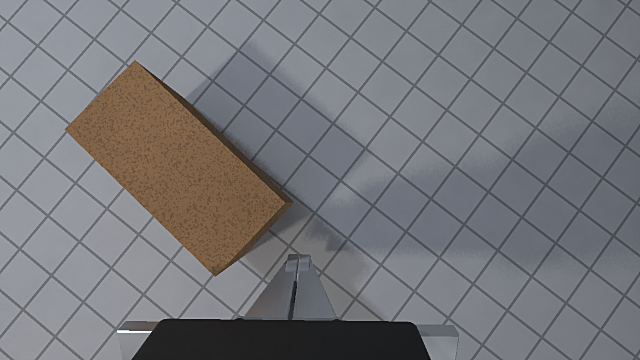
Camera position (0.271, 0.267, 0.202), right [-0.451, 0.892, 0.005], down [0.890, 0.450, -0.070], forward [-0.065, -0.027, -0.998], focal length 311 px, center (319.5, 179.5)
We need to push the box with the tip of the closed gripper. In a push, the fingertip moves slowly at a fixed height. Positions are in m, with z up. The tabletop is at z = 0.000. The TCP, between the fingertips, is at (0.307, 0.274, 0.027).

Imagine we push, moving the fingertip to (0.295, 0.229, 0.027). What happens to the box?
It slides along with almost no turn.
